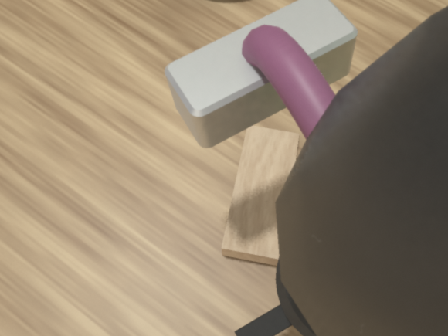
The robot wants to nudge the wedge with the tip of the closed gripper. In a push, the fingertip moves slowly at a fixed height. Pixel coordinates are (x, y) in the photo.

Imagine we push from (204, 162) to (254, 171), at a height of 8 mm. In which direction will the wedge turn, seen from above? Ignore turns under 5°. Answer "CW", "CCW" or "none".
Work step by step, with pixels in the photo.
In the photo, it goes mostly right.
The center of mass is at (259, 206).
The push's line passes above the center of mass.
Pushing right, above the center of mass, turns it clockwise.
Answer: CW
